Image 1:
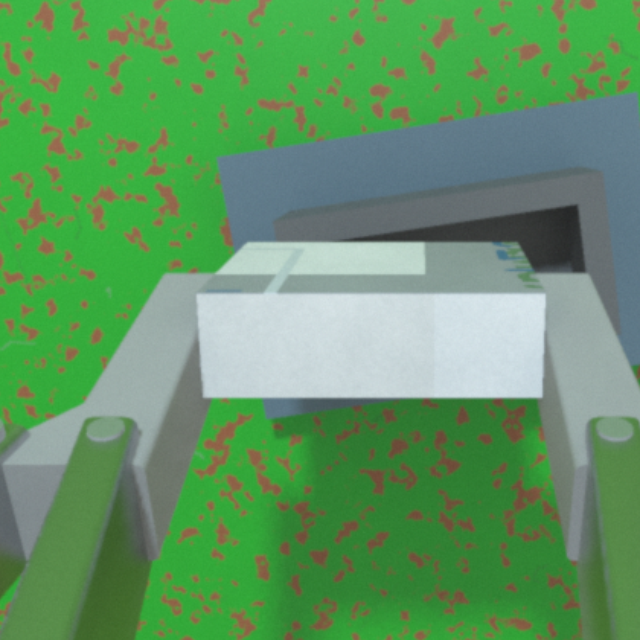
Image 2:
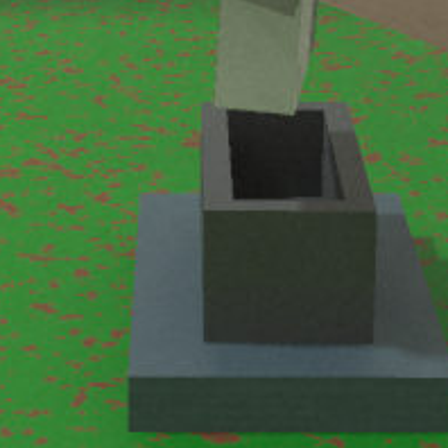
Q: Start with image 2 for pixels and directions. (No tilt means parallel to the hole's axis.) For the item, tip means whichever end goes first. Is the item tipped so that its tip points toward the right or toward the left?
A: Its tip points toward the left.
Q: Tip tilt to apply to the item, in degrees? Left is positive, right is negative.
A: -3°
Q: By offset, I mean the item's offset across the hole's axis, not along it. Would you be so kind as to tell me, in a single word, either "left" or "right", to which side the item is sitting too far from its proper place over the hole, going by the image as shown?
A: left
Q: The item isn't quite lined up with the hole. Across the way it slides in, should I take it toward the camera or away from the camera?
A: away
